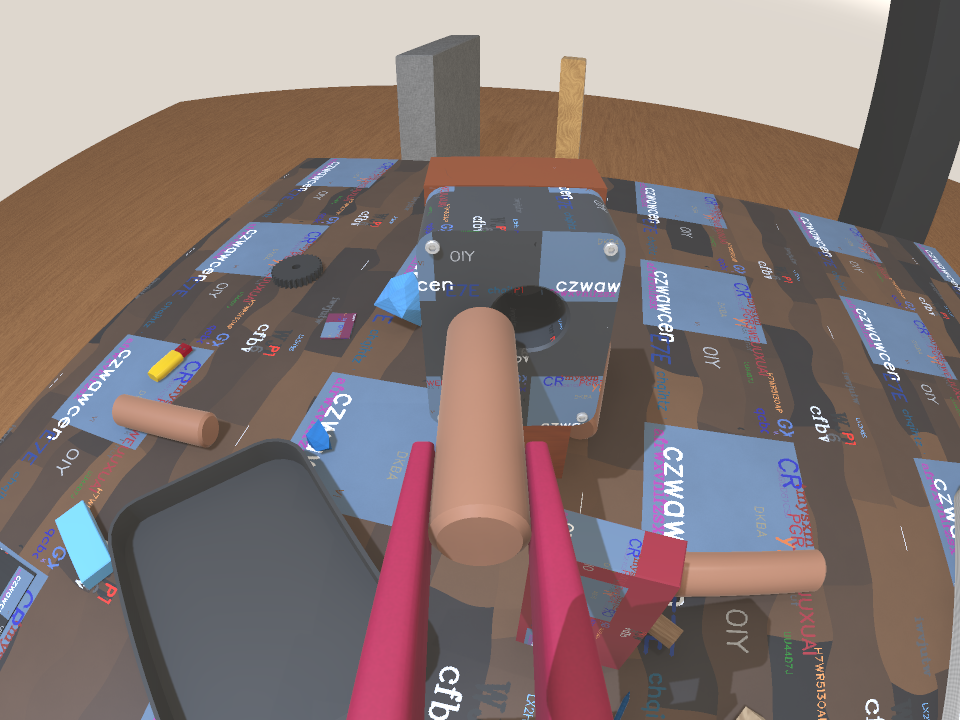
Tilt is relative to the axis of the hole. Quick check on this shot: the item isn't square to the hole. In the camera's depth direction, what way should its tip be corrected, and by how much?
Toward the camera, 5°

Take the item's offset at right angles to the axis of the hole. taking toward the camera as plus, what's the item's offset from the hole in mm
-2.7 mm

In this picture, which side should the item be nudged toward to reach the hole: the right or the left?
It should be nudged toward the right.

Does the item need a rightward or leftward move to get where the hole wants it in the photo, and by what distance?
Rightward, 17.1 mm
